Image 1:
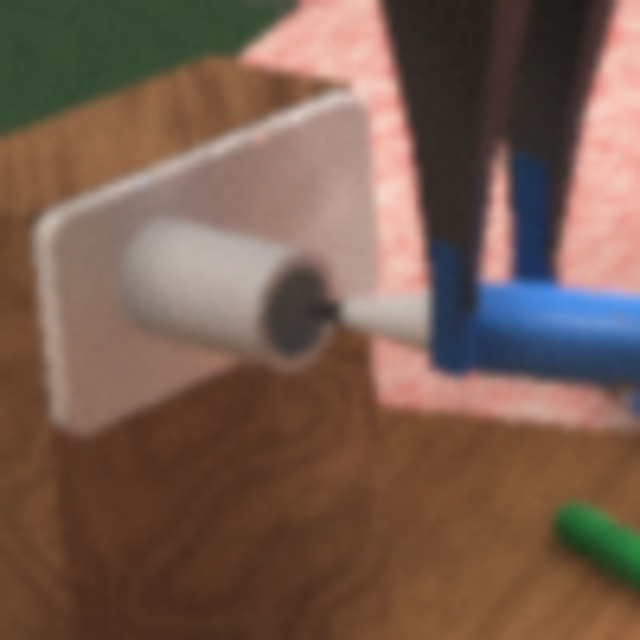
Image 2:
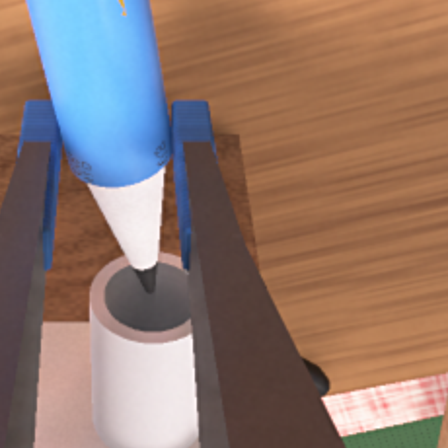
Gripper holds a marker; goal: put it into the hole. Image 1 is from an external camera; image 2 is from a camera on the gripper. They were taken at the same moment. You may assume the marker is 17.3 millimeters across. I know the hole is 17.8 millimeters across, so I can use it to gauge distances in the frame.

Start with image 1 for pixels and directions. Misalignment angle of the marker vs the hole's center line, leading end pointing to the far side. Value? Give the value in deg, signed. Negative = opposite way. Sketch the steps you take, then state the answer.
If it were straight, the marker would be seen about 51° from end-on
It's seen about 58° from end-on
Its tail end leans 58 - 51 = 7° to the far side, so its leading end points to the near side
Answer: -7
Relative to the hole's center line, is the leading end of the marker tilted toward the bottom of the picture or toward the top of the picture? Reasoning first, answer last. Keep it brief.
Leading end at [308, 309]
50 mm back along its center line: [547, 334]
If it were straight, that would be at [524, 364]
The difference has a component of 34.3 px toward the top of the picture
At about 5.65 px/mm, that's 34.3 / 5.65 = 6.1 mm
Its tail end leans asin(6.1 / 50) = 7° that way, so its leading end points toward the bottom of the picture
Answer: down
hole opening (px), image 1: [297, 311]
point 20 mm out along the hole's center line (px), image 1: [380, 332]
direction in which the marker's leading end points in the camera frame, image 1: [-0.76, 0.00, 0.65]
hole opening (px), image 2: [151, 295]
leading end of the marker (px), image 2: [150, 290]
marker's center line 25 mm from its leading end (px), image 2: [129, 194]
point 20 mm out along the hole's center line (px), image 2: [154, 216]
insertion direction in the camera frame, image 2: [0.00, 0.79, 0.62]
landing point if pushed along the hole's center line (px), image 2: [150, 299]
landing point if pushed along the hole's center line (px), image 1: [298, 306]
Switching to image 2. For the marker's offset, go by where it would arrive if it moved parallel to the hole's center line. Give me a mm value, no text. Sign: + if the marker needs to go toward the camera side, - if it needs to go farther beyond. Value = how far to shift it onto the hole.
-0.9
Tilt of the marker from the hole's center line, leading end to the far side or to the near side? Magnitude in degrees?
far side, 4 degrees
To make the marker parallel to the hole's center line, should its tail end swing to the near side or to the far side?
far side
